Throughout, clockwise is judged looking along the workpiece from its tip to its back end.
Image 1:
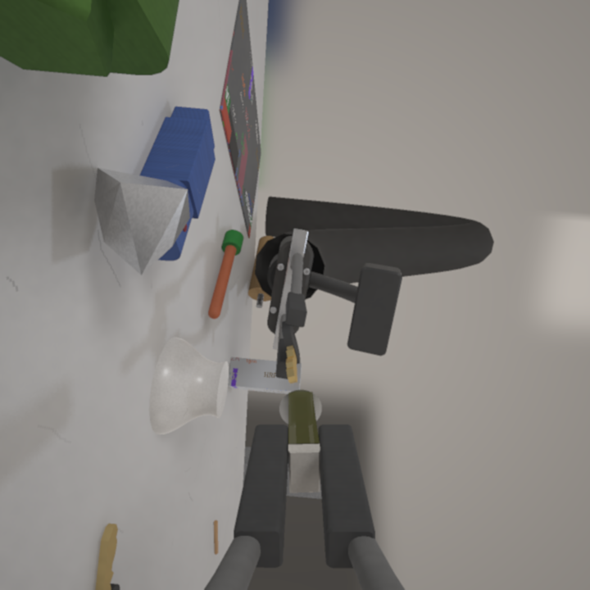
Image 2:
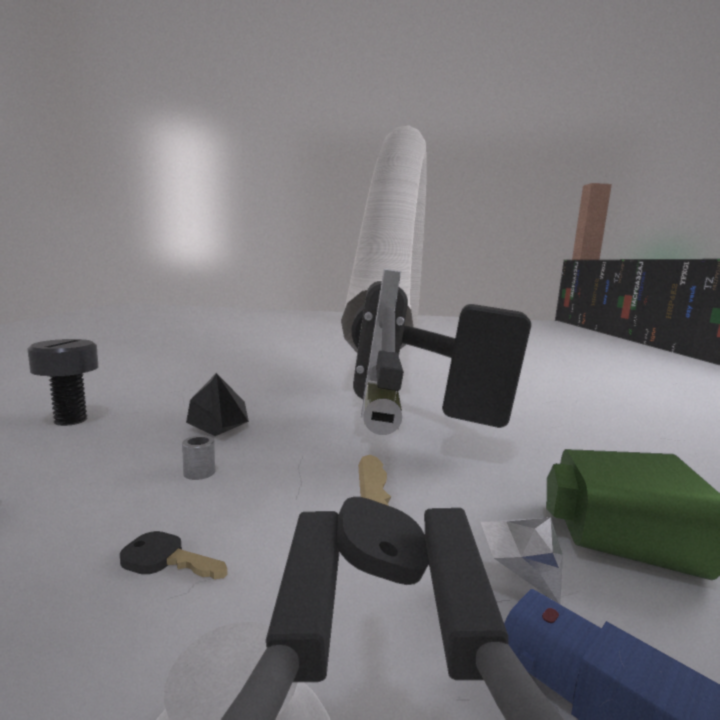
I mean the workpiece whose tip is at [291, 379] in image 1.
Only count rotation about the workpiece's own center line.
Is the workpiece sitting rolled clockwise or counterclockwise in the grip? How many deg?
Counterclockwise, 26°
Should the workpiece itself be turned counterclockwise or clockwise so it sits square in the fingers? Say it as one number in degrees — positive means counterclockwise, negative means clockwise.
-26
